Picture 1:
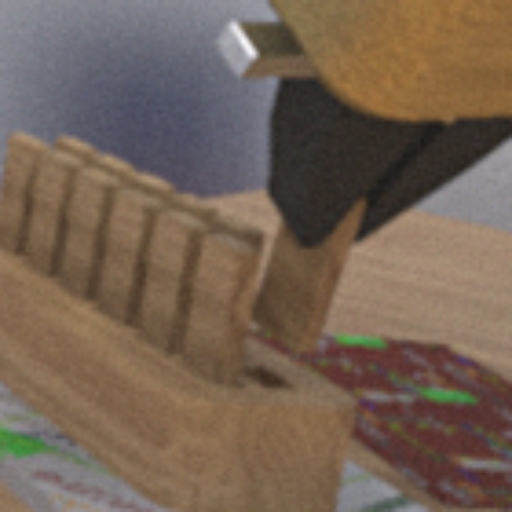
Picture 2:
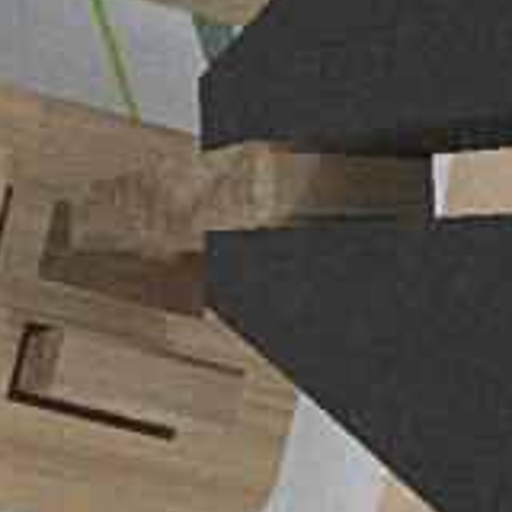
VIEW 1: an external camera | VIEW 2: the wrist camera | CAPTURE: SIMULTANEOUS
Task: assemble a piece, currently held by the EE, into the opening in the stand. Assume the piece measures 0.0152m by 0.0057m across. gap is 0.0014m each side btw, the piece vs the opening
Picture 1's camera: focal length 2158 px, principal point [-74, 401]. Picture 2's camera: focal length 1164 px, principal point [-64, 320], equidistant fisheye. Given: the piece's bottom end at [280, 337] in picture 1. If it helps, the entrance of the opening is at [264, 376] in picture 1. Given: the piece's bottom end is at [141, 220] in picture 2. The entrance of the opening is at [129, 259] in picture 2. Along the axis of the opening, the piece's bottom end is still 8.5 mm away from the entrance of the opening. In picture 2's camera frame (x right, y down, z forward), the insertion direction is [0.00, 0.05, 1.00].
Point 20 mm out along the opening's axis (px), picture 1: [281, 284]
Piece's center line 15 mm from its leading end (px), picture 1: [301, 274]
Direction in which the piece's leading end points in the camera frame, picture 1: [-0.21, 0.85, 0.48]
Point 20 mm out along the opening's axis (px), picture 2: [168, 236]
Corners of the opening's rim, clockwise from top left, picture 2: [55, 198], [220, 242], [202, 320], [36, 277]
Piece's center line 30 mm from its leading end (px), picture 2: [307, 193]
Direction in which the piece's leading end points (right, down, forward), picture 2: [-0.24, -0.01, 0.97]
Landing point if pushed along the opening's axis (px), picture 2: [126, 230]
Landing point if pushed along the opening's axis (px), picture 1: [273, 375]
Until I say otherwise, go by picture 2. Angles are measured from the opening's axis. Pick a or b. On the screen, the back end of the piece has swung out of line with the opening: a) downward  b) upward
a
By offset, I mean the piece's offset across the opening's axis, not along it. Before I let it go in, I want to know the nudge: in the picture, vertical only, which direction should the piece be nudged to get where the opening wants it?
Down
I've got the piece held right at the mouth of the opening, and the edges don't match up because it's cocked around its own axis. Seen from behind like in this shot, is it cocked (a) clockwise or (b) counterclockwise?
b
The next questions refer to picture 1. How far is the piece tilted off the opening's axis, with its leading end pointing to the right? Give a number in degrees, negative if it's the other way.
-7.3
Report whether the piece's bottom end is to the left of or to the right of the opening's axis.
Right
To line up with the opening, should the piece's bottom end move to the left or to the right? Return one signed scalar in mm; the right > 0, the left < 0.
-2
